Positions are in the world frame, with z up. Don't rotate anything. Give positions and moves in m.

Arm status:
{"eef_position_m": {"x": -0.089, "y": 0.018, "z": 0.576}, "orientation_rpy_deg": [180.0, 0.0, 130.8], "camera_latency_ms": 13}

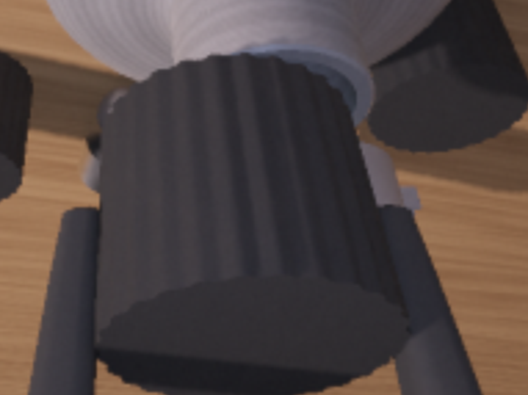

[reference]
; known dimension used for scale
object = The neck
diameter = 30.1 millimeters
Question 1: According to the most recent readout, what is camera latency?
13 ms

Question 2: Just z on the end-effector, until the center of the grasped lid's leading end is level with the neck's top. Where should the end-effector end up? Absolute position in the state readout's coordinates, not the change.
{"x": -0.089, "y": 0.018, "z": 0.571}
